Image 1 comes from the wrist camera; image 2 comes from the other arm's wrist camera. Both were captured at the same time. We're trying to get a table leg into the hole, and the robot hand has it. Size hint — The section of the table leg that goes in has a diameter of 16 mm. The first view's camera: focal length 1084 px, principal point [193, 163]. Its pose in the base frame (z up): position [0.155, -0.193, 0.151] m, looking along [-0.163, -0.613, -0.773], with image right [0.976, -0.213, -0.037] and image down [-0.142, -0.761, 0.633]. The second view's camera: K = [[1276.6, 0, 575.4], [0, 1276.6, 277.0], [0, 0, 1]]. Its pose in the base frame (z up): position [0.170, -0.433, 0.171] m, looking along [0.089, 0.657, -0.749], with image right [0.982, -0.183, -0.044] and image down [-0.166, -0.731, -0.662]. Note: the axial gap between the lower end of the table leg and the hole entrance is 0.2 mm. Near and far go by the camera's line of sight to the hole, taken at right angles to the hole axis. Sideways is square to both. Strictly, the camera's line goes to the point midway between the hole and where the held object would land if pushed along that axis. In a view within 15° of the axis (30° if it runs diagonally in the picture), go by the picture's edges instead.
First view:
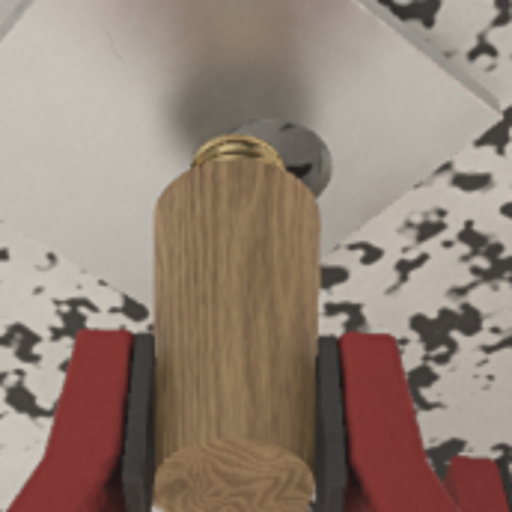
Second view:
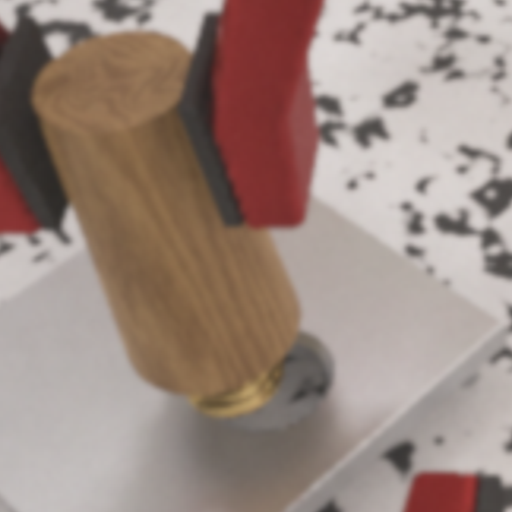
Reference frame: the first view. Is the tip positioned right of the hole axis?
no

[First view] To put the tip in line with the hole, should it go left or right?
right
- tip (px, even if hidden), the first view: [237, 169]
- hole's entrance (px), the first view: [269, 168]
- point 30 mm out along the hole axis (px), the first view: [273, 302]
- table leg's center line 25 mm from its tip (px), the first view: [236, 278]
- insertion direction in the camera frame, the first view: [0.04, -0.63, 0.77]
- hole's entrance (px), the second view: [269, 378]
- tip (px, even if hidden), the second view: [235, 379]
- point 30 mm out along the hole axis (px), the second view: [221, 248]
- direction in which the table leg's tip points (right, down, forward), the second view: [0.04, 0.66, 0.75]
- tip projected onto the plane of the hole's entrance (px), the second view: [235, 379]
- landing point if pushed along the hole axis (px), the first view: [237, 169]
